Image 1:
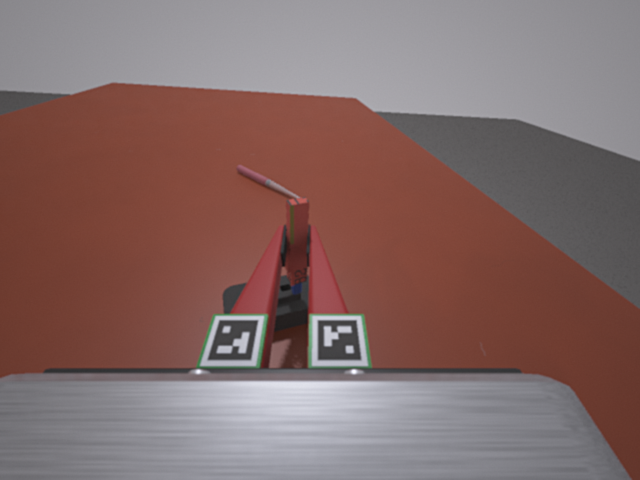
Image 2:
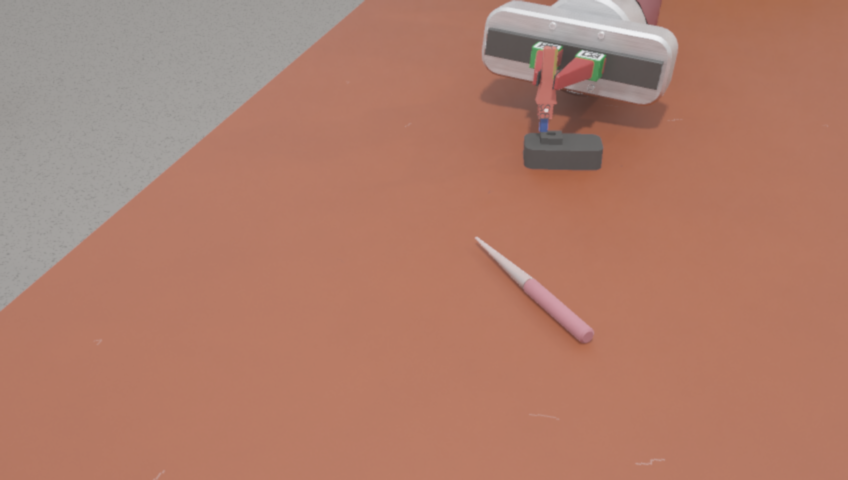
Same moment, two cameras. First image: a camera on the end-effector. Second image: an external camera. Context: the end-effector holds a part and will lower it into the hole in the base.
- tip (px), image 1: [296, 291]
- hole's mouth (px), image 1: [285, 287]
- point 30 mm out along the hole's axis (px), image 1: [285, 245]
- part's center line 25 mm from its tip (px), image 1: [297, 256]
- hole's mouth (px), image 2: [551, 133]
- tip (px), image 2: [543, 130]
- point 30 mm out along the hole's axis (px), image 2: [554, 89]
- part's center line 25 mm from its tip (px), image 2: [546, 94]
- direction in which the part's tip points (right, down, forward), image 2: [-0.02, 0.87, 0.49]
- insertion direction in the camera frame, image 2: [0.00, 0.87, 0.50]
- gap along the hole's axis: 0.2 mm
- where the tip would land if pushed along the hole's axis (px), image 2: [543, 131]
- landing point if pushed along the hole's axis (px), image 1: [296, 291]
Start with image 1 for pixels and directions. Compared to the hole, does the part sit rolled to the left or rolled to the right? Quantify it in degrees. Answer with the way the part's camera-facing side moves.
Hard to tell from this view: probably between 9° left and 23° right. I'd look again from closer, or from another side.
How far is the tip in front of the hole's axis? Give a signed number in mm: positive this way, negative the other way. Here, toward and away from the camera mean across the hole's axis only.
2.6
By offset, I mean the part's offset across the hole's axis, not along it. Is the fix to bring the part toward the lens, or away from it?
Away from the lens, 2.6 mm.
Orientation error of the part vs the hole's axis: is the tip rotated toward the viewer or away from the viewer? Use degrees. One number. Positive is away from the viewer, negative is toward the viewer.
1
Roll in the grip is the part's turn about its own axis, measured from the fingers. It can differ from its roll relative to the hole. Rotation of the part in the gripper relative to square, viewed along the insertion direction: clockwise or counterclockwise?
Counterclockwise
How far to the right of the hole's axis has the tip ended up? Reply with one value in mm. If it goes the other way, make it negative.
5.9
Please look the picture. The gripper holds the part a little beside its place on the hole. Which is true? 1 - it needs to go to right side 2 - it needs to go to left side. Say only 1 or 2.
2
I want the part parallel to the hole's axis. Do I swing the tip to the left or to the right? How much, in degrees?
1° left
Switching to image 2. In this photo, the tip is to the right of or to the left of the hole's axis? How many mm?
5.3 mm left
